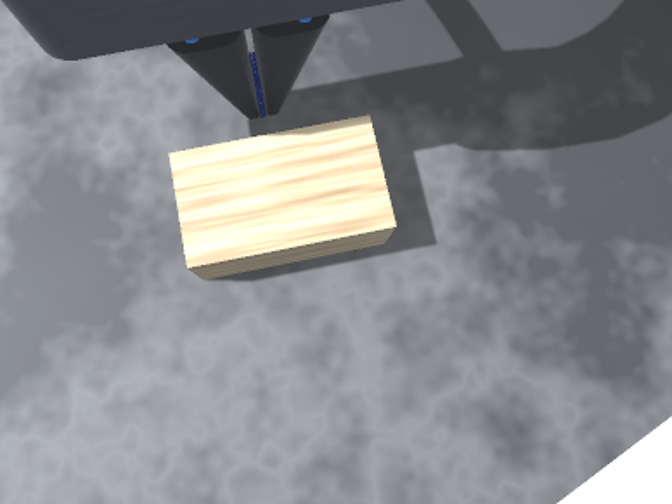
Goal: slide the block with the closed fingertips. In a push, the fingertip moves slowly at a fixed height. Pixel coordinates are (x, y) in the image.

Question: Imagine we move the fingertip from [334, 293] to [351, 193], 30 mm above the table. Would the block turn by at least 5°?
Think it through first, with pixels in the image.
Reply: In the image, it goes mostly up.
The center of mass is at [282, 201]. Projected to the push's height, it's at [281, 194].
The push's line passes right of the center of mass.
Pushing up, right of the center of mass, turns it counterclockwise.
Answer: Yes
